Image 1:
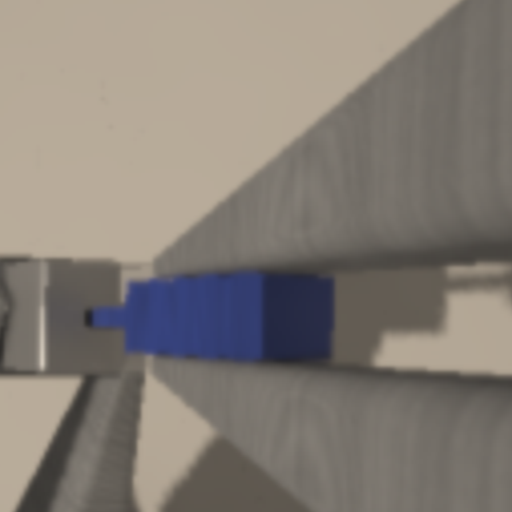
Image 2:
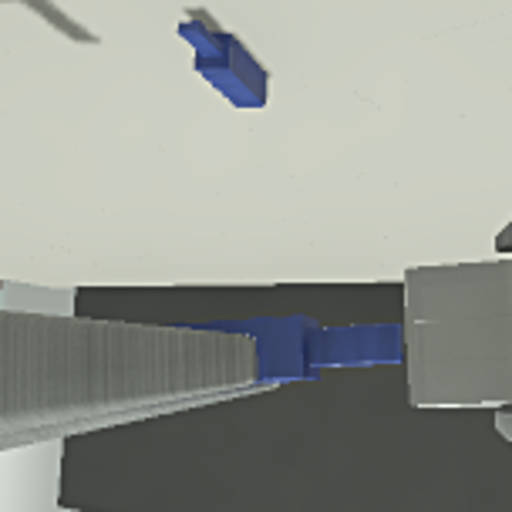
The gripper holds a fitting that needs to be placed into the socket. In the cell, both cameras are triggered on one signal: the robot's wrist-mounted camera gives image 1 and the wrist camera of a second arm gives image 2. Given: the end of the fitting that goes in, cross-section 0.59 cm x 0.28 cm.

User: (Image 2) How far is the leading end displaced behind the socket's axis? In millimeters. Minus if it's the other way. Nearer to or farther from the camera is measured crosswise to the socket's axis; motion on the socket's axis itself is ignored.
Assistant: 0

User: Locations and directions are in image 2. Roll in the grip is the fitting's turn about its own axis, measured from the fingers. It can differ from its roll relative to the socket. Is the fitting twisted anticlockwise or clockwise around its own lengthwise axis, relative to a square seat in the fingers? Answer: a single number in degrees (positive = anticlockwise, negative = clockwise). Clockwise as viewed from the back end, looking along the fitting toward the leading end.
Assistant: 0
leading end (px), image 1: (109, 317)
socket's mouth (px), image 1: (103, 317)
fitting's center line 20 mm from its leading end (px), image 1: (181, 317)
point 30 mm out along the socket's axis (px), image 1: (214, 317)
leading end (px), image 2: (401, 342)
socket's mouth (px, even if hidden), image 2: (415, 342)
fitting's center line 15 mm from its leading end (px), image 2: (306, 348)
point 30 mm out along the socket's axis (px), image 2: (229, 353)
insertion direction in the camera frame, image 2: [0.97, -0.06, -0.25]
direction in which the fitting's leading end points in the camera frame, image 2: [0.97, -0.06, -0.25]
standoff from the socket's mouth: 2 mm
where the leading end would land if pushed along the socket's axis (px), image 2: (415, 342)
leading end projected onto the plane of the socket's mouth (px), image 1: (103, 317)
